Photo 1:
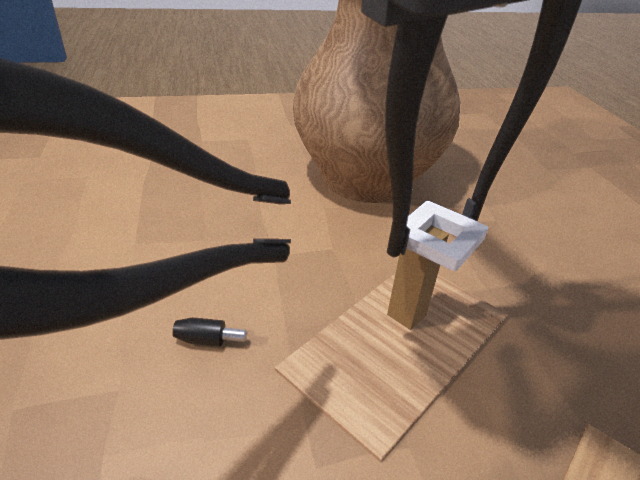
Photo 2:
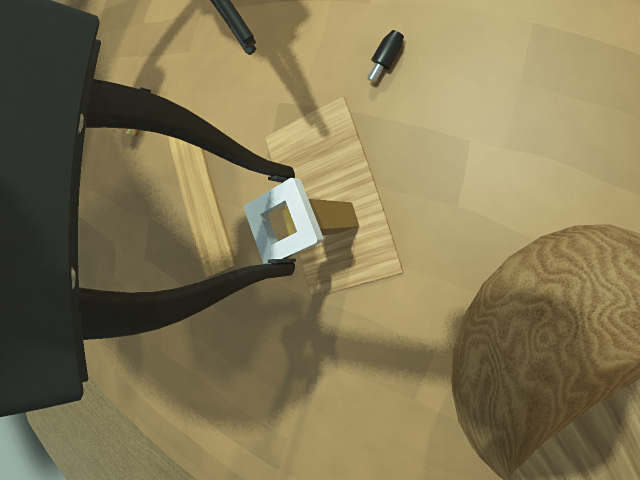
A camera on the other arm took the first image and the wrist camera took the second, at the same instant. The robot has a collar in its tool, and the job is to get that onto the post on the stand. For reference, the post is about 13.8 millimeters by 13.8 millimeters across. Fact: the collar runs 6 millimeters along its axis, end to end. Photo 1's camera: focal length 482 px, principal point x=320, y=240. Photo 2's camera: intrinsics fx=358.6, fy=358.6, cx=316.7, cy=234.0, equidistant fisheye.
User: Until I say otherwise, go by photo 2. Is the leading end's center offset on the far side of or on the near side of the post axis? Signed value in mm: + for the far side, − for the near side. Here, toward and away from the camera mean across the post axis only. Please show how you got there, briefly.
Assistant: Photo 2: leading end at x=285, y=222, post at x=298, y=219
Photo 1: leading end at x=438, y=239, post at x=426, y=233
Let g be the gap along the axis, d the offset away from photo 2's camera, and s the offset downward in photo 2
s ≈ 1.3 mm
In photo 2 it looks 5.7 mm out along the axis: 0.51 g + 0.86 d - 0.01 s = 5.7
In photo 1 it looks -1.4 mm out along the axis: 0.82 g - 0.39 d + 0.43 s = -1.4
Solving: g = 0.6 mm, d = 6.3 mm
Answer: 6.3
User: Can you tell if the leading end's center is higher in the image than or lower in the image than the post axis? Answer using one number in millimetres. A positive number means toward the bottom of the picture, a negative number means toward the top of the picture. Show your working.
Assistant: Leading end at x=285, y=222, post at x=298, y=219
Gap along the axis ≈ 0.6 mm
Pushed straight on, it lands at x=286, y=222
Its miss has a component of 2.9 px toward the bottom of the picture
Scale that way ≈ 2.3 px/mm
Offset = 2.9 / 2.3 = 1.3 mm
Answer: 1.3
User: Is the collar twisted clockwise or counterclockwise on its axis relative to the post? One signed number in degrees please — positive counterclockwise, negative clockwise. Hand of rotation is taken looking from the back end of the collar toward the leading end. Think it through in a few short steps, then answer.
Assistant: Across its leading end, its midline runs from x=274, y=192 to x=297, y=253
Matched to the post, that would run from x=276, y=191 to x=295, y=254
So it's rolled about 5° counterclockwise
Answer: 5
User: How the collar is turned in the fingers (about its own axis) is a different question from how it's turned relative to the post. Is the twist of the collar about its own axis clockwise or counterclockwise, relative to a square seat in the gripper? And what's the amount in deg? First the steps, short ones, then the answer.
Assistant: Across its leading end, its midline runs from x=274, y=192 to x=297, y=253
Square in the fingers, that would run from x=284, y=189 to x=286, y=255
So it's rolled about 22° counterclockwise
Answer: counterclockwise, 22 deg
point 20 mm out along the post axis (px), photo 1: x=436, y=193
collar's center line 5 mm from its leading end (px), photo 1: x=441, y=230
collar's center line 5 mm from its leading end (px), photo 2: x=279, y=222
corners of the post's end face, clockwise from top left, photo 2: x=281, y=209, x=307, y=198, x=316, y=229, x=290, y=239
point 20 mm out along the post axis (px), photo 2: x=271, y=219
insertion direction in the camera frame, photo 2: [0.47, -0.05, 0.88]
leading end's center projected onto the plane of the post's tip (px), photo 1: x=438, y=240
